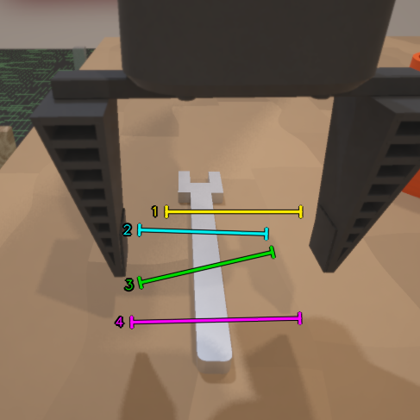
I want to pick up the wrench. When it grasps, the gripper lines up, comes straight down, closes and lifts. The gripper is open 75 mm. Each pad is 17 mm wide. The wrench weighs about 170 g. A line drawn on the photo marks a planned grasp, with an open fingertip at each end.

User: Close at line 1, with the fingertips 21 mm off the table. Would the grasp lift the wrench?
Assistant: No
